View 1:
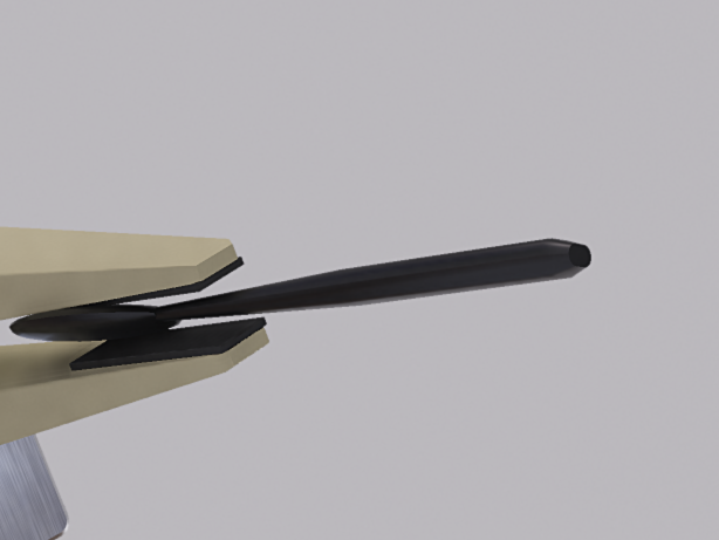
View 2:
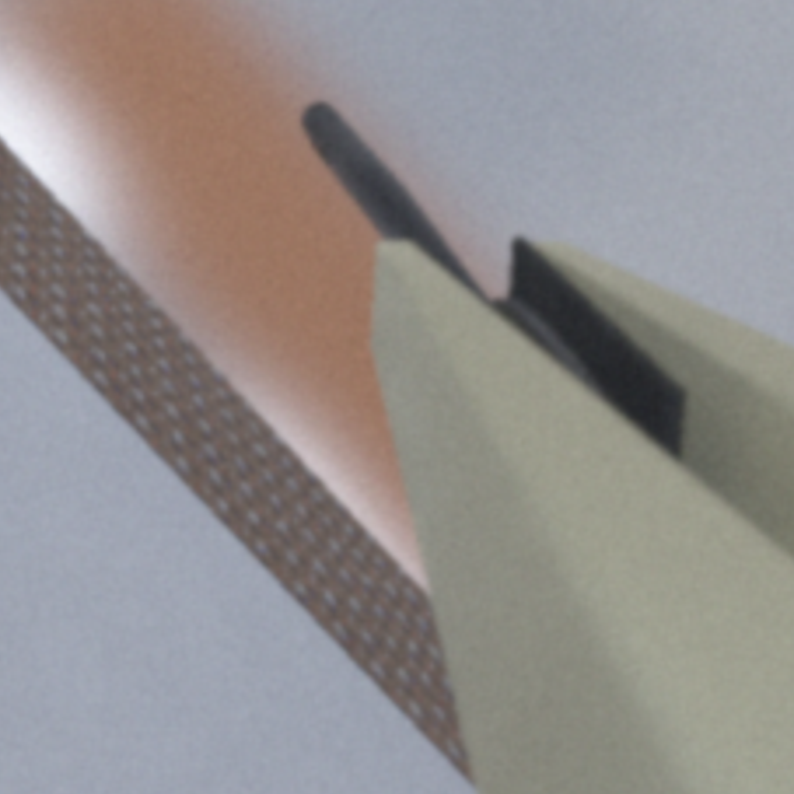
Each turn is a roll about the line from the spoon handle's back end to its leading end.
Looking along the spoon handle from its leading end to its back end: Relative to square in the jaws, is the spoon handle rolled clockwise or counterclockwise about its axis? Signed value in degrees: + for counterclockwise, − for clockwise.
-28.0
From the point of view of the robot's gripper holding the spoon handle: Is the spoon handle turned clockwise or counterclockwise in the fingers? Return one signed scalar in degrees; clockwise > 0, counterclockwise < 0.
-28.0
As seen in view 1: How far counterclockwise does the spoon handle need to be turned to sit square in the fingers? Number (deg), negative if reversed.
28.0
